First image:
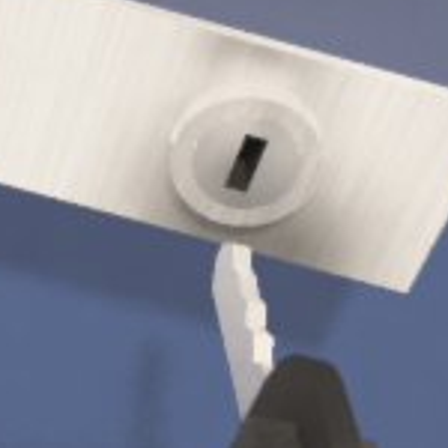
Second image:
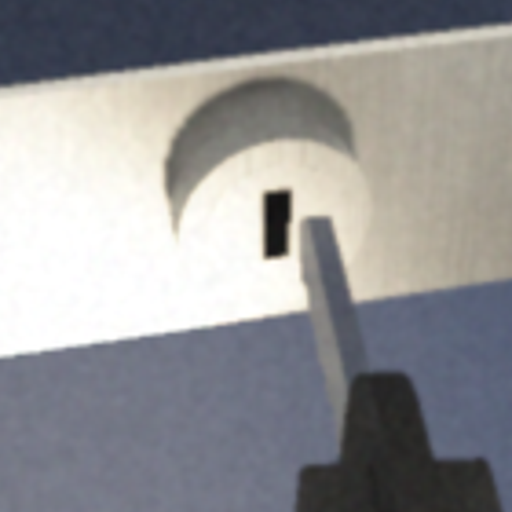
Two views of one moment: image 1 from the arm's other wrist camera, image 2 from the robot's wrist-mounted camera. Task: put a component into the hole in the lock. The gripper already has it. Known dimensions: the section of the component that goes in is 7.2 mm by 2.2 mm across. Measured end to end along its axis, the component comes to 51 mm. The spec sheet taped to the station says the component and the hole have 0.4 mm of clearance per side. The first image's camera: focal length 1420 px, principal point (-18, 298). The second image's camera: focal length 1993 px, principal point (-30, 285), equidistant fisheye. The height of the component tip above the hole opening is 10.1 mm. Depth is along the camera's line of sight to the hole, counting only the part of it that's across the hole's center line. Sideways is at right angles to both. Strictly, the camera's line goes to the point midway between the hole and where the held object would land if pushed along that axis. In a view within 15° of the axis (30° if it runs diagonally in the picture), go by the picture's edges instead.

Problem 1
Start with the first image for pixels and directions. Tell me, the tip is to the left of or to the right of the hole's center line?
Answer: left
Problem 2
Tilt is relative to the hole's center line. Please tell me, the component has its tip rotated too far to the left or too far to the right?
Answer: Too far to the left.
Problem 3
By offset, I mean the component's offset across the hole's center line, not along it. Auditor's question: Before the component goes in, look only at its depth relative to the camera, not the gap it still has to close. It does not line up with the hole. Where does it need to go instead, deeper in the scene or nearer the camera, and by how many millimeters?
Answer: Nearer the camera, 6.1 mm
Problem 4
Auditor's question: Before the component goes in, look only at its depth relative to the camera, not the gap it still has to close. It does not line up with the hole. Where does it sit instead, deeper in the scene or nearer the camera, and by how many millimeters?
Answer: Deeper in the scene, 6.1 mm
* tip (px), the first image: (228, 252)
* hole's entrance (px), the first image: (246, 163)
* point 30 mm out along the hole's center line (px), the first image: (250, 313)
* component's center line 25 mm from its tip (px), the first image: (262, 391)
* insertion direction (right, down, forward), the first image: [0.13, -0.60, 0.79]
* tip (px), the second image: (310, 229)
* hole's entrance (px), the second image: (276, 224)
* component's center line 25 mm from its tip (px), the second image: (356, 423)
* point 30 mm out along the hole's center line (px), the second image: (374, 434)
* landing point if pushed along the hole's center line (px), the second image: (278, 165)
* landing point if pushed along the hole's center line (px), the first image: (227, 205)
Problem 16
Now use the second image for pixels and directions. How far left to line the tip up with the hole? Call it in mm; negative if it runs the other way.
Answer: 2.6
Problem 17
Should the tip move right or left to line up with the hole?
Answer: left
